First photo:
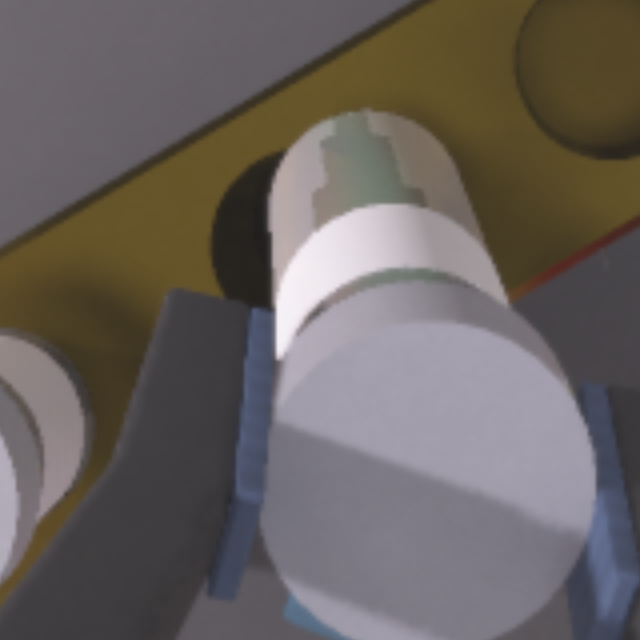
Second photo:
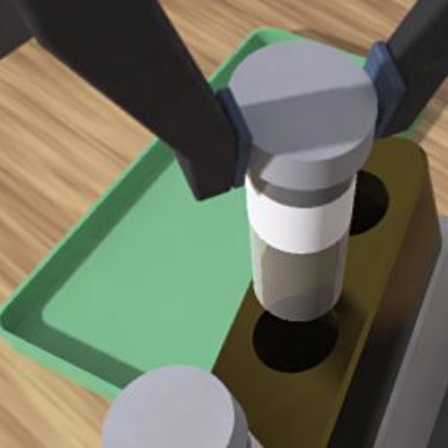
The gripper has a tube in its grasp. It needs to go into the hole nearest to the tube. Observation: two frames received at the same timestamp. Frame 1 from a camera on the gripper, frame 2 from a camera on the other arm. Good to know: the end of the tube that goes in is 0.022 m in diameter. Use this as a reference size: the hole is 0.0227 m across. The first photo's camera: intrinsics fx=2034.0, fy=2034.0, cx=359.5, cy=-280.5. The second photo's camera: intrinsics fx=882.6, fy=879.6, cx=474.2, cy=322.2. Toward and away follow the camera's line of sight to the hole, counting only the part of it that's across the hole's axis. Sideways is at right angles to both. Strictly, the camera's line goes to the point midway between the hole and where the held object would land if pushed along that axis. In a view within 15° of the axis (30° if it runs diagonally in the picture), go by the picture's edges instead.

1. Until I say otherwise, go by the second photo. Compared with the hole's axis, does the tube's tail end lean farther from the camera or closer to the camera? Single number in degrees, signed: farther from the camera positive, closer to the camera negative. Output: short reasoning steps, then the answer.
Tip at [298, 283]
50 mm back along its center line: [301, 175]
If it were straight, that would be at [238, 163]
The difference has a component of 32.0 px closer to the camera
At about 3.86 px/mm, that's 32.0 / 3.86 = 8.3 mm
Its tail end leans asin(8.3 / 50) = 10° that way, so its tip points farther from the camera
=> -10
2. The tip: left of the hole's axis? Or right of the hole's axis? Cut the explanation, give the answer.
right
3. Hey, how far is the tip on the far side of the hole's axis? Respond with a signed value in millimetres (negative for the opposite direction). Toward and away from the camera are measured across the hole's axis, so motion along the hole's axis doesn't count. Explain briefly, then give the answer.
Tip at [298, 283], hole at [295, 333]
Gap along the axis ≈ 9.1 mm
Pushed straight in, it lands at [306, 300]
Its miss has a component of 24.5 px farther from the camera
Scale that way ≈ 3.28 px/mm
Offset = 24.5 / 3.28 = 7.5 mm
=> 7.5
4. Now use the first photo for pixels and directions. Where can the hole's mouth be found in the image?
[304, 245]
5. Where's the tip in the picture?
[366, 203]
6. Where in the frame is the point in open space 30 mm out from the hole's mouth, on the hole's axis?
[270, 273]
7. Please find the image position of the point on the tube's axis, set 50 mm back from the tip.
[401, 367]
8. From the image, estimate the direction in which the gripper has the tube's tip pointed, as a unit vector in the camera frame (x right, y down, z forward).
[-0.06, -0.06, 1.00]
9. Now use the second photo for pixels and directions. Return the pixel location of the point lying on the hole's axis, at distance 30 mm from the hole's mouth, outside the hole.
[263, 275]
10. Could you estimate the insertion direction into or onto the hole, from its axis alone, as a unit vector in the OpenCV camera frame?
[0.07, 0.45, 0.89]
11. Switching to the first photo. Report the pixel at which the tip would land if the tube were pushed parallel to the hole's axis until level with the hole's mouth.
[373, 197]
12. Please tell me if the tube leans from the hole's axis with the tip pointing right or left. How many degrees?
left, 9°
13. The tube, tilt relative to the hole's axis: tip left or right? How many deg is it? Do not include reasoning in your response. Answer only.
left, 9°
